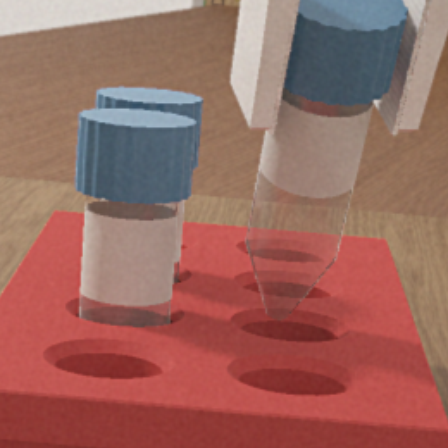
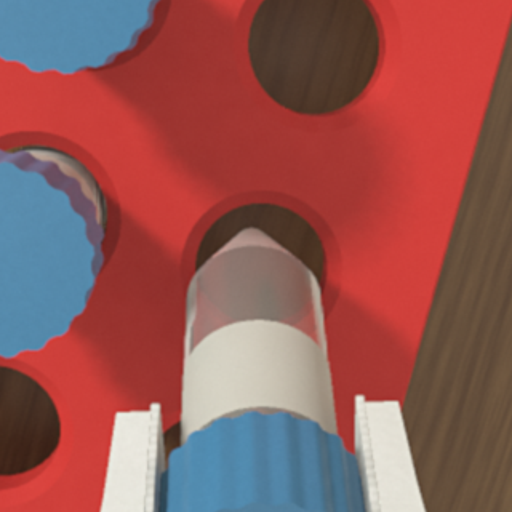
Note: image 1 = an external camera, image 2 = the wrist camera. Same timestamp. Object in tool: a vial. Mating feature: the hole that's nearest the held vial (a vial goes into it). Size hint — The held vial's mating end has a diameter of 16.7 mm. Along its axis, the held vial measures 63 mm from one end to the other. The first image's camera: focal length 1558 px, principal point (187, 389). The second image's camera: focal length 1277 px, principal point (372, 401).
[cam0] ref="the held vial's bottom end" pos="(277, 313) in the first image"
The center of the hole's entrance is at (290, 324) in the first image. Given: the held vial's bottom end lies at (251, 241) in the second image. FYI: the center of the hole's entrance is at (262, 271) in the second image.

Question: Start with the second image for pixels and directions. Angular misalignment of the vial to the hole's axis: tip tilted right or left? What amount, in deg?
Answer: 1° right

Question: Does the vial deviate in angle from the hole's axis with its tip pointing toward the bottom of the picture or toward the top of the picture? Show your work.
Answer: Tip at (251, 241)
50 mm back along its center line: (261, 490)
If it were straight, that would be at (269, 321)
The difference has a component of 179.4 px toward the bottom of the picture
At about 9.65 px/mm, that's 179.4 / 9.65 = 18.6 mm
Its back end leans asin(18.6 / 50) = 22° that way, so its tip points toward the top of the picture
Answer: Up

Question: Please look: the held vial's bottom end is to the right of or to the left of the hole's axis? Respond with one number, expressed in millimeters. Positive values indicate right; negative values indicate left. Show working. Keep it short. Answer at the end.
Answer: Tip at (251, 241), hole at (262, 271)
Gap along the axis ≈ 0.9 mm
Pushed straight in, it lands at (251, 240)
Its miss has a component of 10.0 px left
Scale that way ≈ 7.44 px/mm
Offset = 10.0 / 7.44 = 1.3 mm
Answer: -1.3

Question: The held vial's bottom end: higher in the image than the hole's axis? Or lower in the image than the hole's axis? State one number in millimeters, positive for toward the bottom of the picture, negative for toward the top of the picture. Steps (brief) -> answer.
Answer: Tip at (251, 241), hole at (262, 271)
Gap along the axis ≈ 0.9 mm
Pushed straight in, it lands at (251, 240)
Its miss has a component of 31.1 px toward the top of the picture
Scale that way ≈ 7.37 px/mm
Offset = 31.1 / 7.37 = 4.2 mm
Answer: -4.2

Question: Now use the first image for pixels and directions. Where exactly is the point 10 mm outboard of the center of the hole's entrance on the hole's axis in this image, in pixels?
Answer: (295, 271)

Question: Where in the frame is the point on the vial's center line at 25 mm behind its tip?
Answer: (301, 200)

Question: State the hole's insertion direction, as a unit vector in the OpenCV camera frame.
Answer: [-0.08, 0.95, 0.31]

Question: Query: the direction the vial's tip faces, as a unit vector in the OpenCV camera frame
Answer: [-0.13, 0.76, 0.64]

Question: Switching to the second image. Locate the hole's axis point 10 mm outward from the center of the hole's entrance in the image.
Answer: (265, 285)

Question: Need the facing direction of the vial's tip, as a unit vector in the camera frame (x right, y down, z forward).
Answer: [-0.10, -0.61, 0.79]

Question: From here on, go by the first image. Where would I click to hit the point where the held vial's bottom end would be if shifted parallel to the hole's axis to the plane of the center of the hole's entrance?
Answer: (276, 317)

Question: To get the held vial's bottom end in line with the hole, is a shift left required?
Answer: No

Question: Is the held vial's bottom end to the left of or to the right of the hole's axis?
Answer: Left

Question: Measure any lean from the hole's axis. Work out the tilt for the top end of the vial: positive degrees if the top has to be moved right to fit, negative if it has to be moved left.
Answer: -5°
